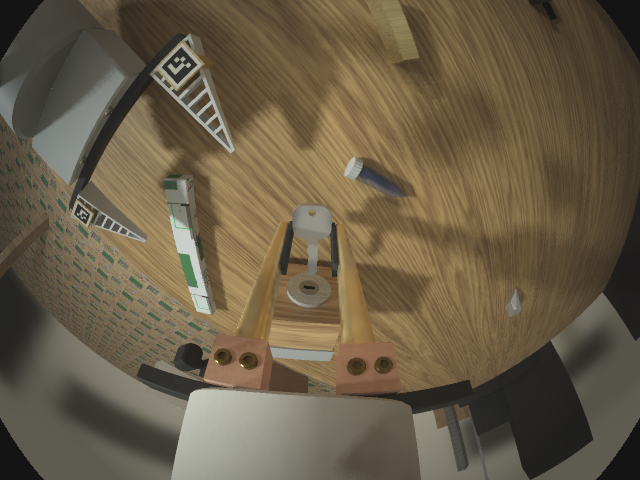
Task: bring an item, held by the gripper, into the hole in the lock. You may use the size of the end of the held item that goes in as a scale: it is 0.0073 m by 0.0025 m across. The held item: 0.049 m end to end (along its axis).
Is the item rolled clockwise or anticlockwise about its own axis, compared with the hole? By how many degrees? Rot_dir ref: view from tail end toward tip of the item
Can't tell exactly from this view: somewhere between 15° clockwise and 15° anticlockwise. A closer look or another angle would help.
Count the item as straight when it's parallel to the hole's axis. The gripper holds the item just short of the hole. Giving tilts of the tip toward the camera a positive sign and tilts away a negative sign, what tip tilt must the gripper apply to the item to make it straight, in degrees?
+2°
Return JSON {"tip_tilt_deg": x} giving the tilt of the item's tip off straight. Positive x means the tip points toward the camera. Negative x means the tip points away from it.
{"tip_tilt_deg": -2}
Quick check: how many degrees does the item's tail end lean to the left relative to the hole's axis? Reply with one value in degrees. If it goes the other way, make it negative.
6
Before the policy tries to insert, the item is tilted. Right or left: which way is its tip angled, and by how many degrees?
Right, 6 degrees
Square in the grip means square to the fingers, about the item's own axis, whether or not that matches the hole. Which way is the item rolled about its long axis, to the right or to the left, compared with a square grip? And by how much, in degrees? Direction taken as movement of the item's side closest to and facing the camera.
Can't tell exactly from this view: probably between 14° left and 15° right. I'd look again from closer, or from another side.
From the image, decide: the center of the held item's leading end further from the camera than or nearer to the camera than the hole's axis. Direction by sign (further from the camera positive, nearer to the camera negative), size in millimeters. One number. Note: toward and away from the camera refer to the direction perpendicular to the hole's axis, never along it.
3
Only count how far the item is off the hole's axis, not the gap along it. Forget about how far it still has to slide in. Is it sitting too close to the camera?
No
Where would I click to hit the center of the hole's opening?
(309, 287)
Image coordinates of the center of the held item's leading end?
(310, 273)
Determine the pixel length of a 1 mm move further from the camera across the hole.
1.1
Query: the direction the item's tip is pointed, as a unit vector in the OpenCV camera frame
[-0.04, 0.81, 0.58]
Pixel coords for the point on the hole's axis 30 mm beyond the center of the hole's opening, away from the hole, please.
(315, 251)
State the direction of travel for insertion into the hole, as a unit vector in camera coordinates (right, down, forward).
[-0.15, 0.82, 0.56]
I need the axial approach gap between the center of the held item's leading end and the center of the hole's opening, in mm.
10
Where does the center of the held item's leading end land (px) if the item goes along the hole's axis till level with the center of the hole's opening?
(309, 284)
